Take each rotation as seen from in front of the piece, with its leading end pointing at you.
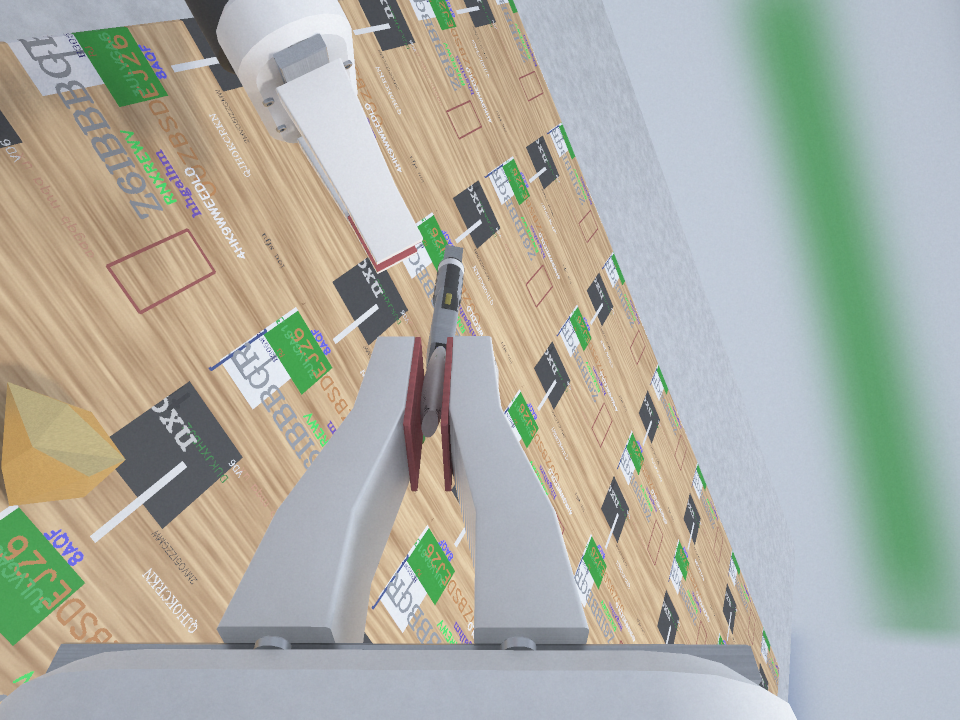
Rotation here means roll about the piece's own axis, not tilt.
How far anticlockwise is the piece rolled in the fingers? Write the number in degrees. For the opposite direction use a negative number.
+11.3

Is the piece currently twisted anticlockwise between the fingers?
Yes
